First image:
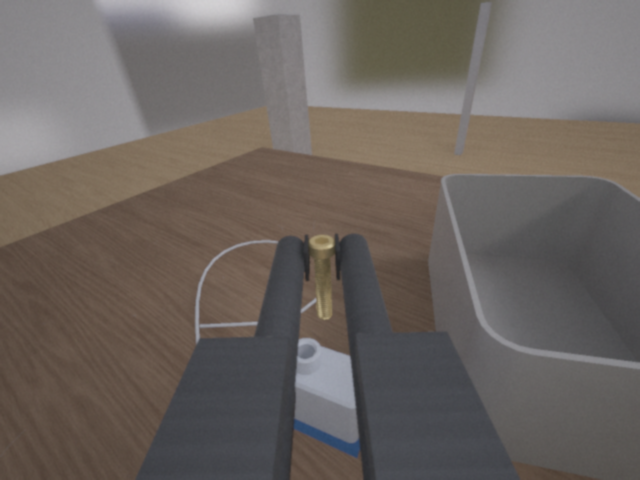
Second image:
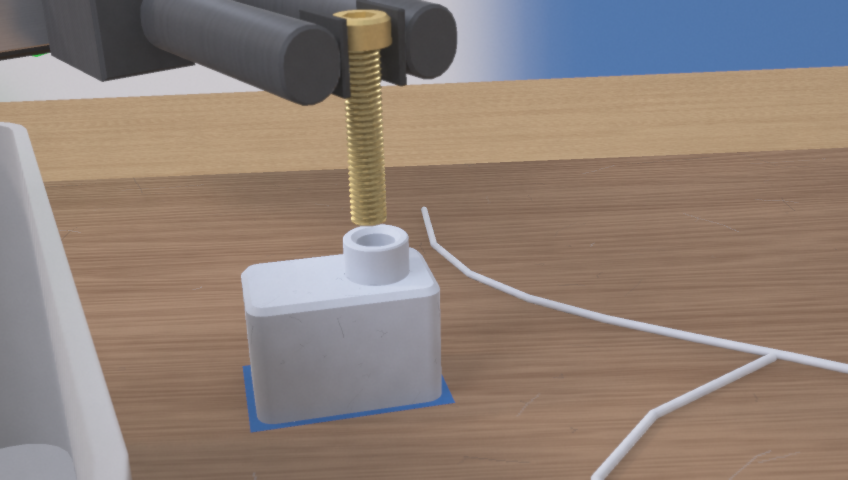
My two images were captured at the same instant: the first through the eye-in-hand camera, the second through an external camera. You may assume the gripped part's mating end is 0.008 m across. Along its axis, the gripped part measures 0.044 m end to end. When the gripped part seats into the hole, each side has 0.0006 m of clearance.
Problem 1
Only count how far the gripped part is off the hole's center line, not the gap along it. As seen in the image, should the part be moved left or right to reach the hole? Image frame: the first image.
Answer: Left
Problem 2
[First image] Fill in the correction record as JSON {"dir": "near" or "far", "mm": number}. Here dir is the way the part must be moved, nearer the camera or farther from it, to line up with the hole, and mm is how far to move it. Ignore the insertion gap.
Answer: {"dir": "near", "mm": 12}
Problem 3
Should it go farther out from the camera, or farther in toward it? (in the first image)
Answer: Farther in toward the camera, 12 mm.
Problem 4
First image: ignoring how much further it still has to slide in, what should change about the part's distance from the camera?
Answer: make it closer
